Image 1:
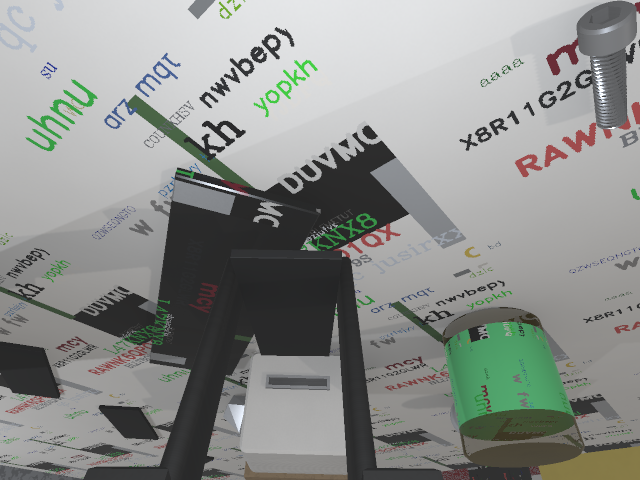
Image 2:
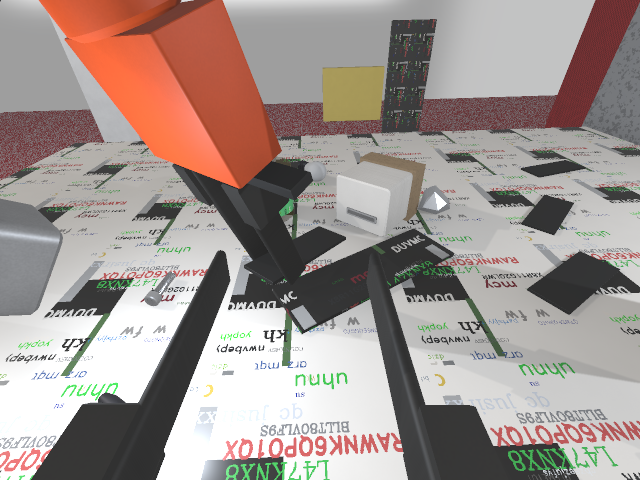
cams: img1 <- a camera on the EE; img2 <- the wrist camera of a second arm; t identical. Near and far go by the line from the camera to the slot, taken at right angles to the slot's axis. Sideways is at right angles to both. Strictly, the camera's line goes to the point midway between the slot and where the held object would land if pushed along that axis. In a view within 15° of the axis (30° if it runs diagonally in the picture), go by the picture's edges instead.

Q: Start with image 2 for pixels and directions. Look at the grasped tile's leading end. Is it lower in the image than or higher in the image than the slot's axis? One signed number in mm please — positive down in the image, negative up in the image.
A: -3.7

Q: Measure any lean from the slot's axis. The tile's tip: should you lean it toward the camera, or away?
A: toward

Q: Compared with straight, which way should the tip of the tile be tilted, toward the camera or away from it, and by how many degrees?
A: Toward the camera, 5°

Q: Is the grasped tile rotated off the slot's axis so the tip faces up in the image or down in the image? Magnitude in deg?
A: Down, 5 degrees

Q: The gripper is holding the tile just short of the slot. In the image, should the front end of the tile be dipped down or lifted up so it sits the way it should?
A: up

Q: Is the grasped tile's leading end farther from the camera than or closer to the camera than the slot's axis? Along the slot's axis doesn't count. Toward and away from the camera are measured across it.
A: Closer
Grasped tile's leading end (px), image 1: (295, 353)
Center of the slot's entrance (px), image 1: (298, 381)
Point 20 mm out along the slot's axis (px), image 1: (297, 368)
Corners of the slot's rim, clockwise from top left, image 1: (269, 377), (327, 378), (327, 386), (268, 384)
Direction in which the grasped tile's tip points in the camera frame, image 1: [-0.02, 0.54, 0.84]
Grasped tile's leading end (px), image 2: (332, 232)
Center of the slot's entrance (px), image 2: (360, 215)
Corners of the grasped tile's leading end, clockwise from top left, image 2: (319, 225), (346, 236), (346, 239), (319, 228)
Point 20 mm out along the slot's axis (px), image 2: (350, 223)
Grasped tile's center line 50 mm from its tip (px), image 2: (298, 252)
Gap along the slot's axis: 52.8 mm
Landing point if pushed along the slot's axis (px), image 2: (361, 211)
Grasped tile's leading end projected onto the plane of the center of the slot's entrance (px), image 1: (297, 391)

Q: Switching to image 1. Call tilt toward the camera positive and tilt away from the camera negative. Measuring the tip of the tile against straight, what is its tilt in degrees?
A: -7°

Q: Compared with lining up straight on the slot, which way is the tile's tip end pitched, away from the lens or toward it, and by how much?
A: Away from the lens, 7°
